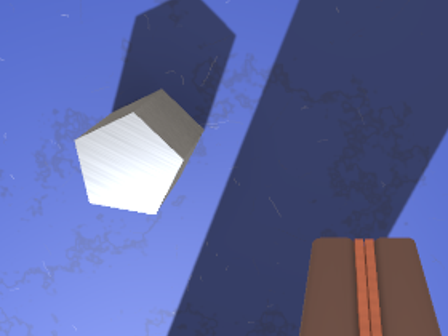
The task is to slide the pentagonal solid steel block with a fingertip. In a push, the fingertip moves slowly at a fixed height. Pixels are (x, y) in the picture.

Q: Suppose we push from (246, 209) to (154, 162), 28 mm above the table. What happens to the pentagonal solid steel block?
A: It slides along with almost no turn.
